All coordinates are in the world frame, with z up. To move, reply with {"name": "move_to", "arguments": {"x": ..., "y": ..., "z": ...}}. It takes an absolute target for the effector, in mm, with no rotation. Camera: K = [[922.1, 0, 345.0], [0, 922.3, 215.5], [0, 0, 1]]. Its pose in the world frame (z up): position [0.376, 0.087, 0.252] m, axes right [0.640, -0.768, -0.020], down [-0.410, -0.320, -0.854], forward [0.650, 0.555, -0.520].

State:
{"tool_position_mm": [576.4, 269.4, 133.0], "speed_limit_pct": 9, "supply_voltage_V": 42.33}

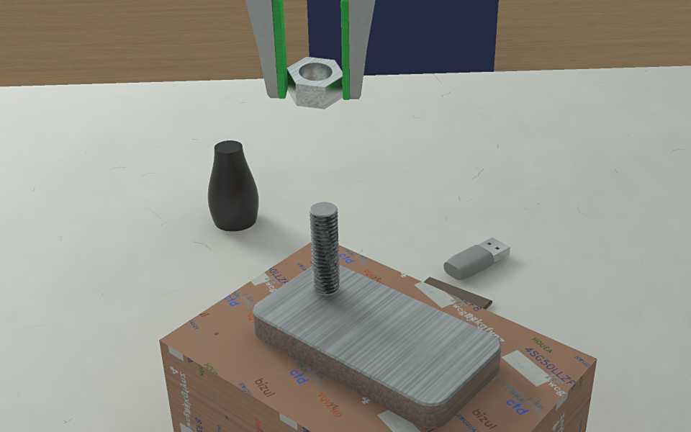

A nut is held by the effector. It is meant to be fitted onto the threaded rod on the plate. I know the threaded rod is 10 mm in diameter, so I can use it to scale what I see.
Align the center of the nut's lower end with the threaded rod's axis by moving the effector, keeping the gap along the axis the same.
{"name": "move_to", "arguments": {"x": 576.5, "y": 267.8, "z": 133.0}}
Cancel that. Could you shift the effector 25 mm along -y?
{"name": "move_to", "arguments": {"x": 576.4, "y": 244.4, "z": 133.0}}
